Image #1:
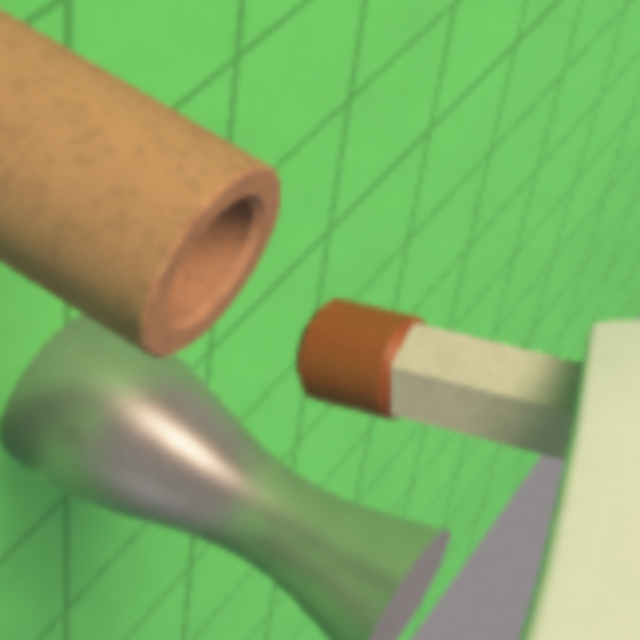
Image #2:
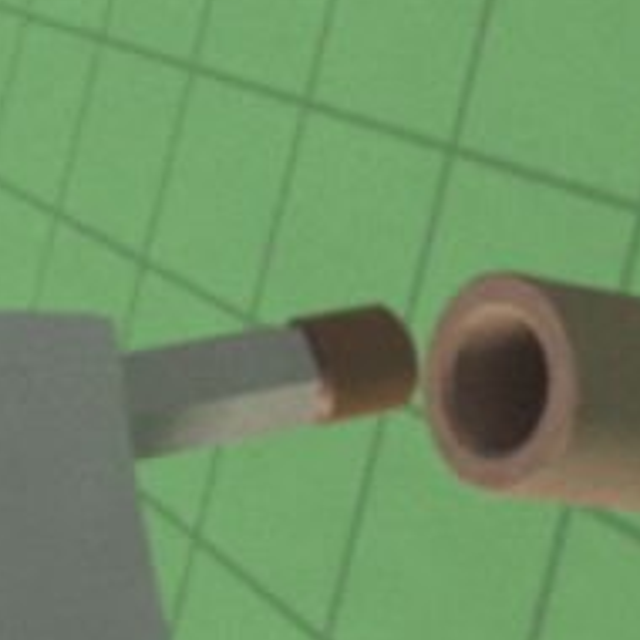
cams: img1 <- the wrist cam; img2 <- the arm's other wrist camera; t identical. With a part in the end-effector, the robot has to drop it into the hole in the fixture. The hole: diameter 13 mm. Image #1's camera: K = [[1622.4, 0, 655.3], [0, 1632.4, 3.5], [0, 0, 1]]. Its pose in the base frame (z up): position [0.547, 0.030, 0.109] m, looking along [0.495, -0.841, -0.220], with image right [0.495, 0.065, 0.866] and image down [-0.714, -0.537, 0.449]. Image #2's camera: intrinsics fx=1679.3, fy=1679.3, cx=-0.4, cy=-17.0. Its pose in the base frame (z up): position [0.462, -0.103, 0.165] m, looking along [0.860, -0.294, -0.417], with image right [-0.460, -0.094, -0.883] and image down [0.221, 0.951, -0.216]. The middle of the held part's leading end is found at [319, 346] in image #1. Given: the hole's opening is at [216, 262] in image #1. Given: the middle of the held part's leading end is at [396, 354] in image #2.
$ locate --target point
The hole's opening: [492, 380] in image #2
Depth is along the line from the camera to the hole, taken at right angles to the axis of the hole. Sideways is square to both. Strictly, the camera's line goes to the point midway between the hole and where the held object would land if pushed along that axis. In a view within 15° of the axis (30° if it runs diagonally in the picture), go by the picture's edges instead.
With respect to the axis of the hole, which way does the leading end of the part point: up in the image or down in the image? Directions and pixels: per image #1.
Down
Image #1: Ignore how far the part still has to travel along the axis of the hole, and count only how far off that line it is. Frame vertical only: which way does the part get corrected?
Toward the top
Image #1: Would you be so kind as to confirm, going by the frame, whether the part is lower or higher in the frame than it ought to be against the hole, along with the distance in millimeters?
Lower, 1.8 mm
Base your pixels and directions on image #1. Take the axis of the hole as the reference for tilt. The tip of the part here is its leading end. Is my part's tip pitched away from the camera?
Yes.
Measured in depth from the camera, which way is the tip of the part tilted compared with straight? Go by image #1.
Away from the camera
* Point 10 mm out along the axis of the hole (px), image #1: [301, 313]
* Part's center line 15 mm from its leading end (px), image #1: [458, 381]
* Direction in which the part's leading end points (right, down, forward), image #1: [-0.93, -0.14, 0.35]
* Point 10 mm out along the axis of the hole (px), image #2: [410, 367]
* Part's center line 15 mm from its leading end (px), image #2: [248, 382]
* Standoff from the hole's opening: 13.1 mm
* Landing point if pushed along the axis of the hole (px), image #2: [505, 371]
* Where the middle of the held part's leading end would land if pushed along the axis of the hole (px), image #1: [207, 279]
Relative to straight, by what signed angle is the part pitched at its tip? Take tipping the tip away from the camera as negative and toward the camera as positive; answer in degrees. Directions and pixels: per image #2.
+9°
